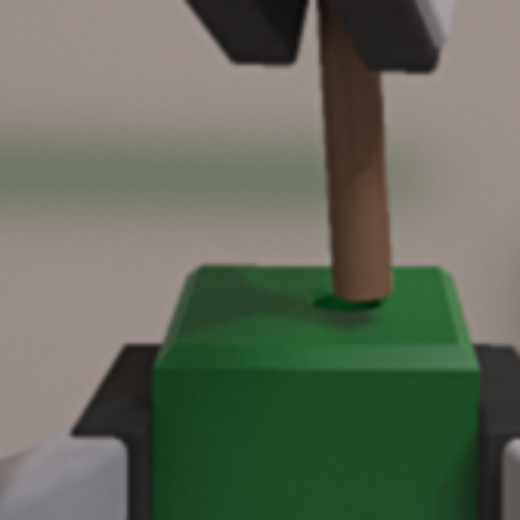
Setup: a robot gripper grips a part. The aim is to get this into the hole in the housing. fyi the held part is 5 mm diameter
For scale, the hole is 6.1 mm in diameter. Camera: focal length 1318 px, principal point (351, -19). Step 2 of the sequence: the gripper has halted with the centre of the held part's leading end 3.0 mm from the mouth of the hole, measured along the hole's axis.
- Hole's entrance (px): (347, 298)
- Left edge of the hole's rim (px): (312, 298)
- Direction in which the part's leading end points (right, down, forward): [0.05, 0.99, 0.12]
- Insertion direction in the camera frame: [-0.01, 1.00, 0.09]
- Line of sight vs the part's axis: 70 degrees
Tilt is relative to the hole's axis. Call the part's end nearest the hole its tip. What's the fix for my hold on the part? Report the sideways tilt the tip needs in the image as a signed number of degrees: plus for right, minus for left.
-4°
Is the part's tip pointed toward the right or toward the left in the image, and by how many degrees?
Toward the right, 4°
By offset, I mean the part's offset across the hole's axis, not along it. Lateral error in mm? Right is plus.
1.3 mm
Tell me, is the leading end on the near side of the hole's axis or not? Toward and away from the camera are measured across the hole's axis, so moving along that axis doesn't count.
Yes
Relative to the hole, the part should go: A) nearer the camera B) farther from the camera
B
